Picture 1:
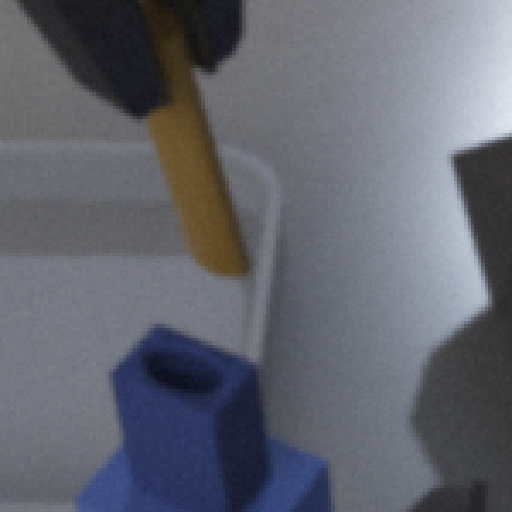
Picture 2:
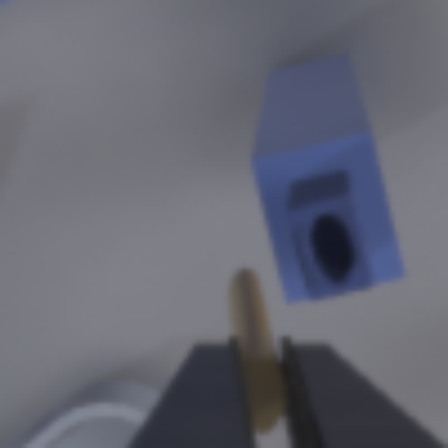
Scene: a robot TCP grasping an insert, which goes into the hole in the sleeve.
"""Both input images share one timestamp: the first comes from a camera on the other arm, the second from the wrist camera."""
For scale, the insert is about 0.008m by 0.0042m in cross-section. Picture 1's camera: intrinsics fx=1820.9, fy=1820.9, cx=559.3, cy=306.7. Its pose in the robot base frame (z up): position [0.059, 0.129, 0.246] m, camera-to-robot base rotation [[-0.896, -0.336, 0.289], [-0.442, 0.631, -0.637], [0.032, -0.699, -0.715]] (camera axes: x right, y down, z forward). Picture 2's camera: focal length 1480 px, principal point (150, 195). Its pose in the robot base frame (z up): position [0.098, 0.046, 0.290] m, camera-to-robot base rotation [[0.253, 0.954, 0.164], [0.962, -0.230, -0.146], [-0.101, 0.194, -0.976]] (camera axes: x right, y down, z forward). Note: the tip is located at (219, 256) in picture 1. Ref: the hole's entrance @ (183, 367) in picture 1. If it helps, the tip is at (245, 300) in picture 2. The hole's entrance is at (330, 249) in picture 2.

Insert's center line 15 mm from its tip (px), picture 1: (183, 141)
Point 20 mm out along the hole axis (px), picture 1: (156, 210)
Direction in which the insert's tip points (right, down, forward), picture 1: [0.08, 0.67, 0.74]
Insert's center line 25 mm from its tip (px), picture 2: (260, 380)
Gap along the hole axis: 0.0040 m
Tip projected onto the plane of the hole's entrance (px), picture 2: (246, 291)
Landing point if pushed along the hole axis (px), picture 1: (223, 285)
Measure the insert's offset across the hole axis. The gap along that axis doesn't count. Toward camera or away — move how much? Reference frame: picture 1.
10.1 mm toward the camera.
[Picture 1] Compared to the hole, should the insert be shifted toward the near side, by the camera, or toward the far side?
Toward the near side, 10.1 mm.
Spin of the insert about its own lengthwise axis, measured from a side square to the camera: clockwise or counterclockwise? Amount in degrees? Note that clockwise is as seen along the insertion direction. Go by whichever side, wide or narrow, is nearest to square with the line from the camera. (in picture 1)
Counterclockwise, 29.5°
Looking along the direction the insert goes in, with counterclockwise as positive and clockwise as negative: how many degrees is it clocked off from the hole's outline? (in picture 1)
-14.9°
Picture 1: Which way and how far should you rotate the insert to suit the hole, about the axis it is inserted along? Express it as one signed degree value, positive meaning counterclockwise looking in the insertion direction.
+14.9°
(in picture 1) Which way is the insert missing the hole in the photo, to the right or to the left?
It's missing it to the right.
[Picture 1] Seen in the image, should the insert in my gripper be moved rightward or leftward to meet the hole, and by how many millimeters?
Leftward, 5.0 mm
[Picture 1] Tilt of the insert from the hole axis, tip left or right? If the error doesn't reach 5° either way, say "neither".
Right
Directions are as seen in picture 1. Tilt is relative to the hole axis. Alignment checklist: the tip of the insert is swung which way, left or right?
right
